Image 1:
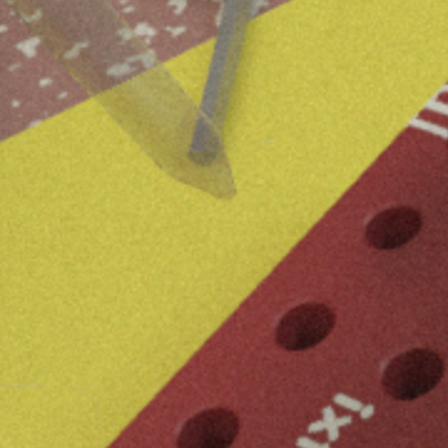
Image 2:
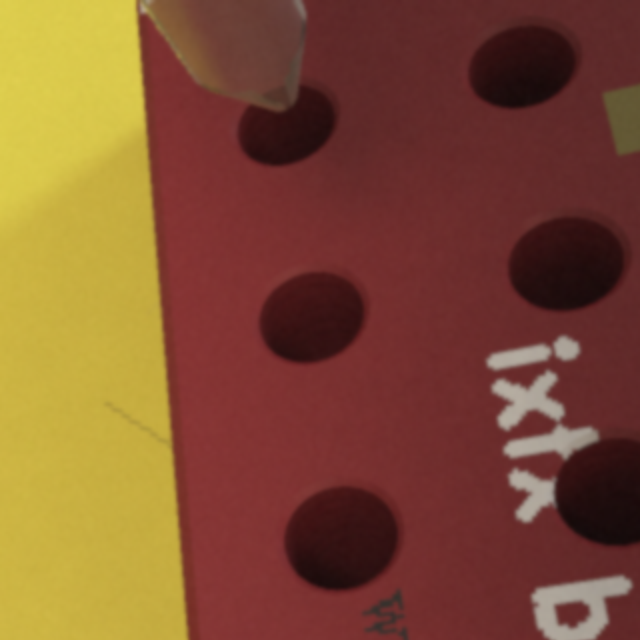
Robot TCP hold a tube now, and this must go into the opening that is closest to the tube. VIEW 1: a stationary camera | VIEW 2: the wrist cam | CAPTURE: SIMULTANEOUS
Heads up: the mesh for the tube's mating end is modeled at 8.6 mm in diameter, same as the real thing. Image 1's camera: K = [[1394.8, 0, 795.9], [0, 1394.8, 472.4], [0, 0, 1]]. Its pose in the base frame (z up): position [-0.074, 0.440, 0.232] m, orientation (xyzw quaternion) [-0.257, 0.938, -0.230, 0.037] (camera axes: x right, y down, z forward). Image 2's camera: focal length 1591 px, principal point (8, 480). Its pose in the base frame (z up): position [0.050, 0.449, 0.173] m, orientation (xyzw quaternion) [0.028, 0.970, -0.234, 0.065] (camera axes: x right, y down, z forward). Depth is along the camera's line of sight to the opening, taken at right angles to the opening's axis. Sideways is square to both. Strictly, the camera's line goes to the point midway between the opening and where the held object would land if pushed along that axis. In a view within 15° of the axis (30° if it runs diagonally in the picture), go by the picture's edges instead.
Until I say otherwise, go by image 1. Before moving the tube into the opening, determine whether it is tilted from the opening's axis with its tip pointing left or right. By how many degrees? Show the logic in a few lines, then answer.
Tip at (229, 194)
30 mm back along its center line: (67, 13)
If it were straight, that would be at (103, 7)
The difference has a component of 33.5 px left
At about 9.14 px/mm, that's 33.5 / 9.14 = 3.7 mm
Its back end leans asin(3.7 / 30) = 7° that way, so its tip points right
Final answer: 7 degrees right

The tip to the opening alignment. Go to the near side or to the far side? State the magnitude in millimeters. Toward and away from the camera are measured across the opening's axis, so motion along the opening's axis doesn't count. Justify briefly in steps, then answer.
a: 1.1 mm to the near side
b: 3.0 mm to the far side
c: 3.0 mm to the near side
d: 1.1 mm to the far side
Image 1: tip at (229, 194), opening at (302, 323)
Image 2: tip at (282, 97), opening at (309, 313)
Let g be the gap along the axis, d the offset away from image 1's camera, and s the offset to the right in image 1
s ≈ 1.6 mm
In image 1 it looks 18.8 mm out along the axis: 0.73 g + 0.68 d = 18.8
In image 2 it looks 3.4 mm across the axis (right is positive): -0.82 d + 0.57 s = 3.4
Solving: g = 28.6 mm, d = -3.0 mm
Final answer: b

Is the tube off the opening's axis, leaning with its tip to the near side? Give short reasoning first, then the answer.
Tip at (229, 194)
30 mm back along its center line: (67, 13)
If it were straight, that would be at (103, 7)
The difference has a component of 14.5 px to the far side
At about 5.02 px/mm, that's 14.5 / 5.02 = 2.9 mm
Its back end leans asin(2.9 / 30) = 6° that way, so its tip points to the near side
Final answer: Yes

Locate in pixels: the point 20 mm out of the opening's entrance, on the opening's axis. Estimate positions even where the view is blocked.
(240, 232)

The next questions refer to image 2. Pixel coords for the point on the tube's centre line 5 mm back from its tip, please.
(258, 59)

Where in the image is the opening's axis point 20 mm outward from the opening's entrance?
(260, 179)

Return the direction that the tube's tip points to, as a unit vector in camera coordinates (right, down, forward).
[0.47, 0.33, 0.82]

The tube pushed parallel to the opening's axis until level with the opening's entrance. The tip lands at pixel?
(348, 303)

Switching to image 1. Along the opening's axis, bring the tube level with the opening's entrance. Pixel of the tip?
(320, 330)

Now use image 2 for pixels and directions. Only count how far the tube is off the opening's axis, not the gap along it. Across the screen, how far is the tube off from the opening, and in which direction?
3.4 mm to the right

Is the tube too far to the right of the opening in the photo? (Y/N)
Y
